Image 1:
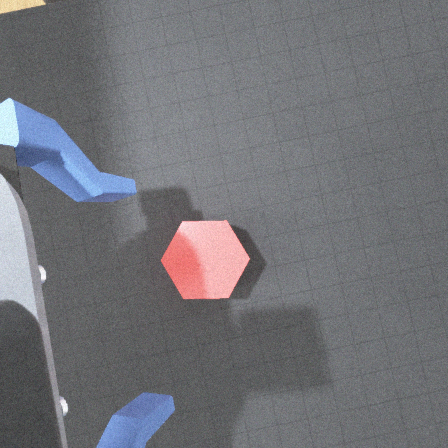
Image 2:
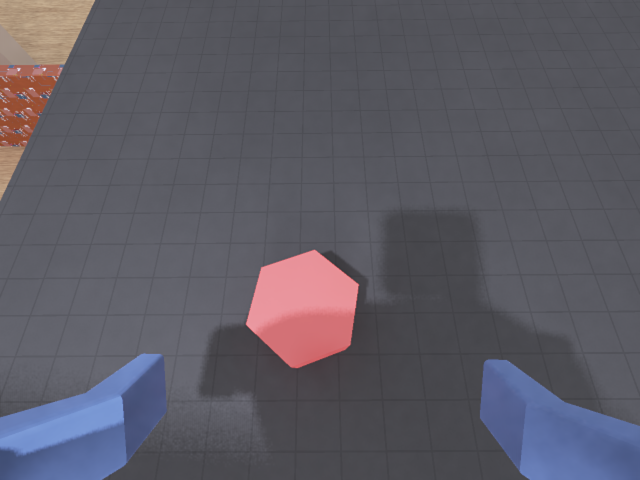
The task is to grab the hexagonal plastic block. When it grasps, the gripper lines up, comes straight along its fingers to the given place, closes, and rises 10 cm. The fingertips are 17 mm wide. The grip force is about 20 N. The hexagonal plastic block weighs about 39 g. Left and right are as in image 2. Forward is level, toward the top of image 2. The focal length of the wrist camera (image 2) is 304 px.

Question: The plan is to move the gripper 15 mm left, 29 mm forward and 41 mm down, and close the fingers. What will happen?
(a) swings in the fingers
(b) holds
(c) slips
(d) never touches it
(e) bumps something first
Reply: b
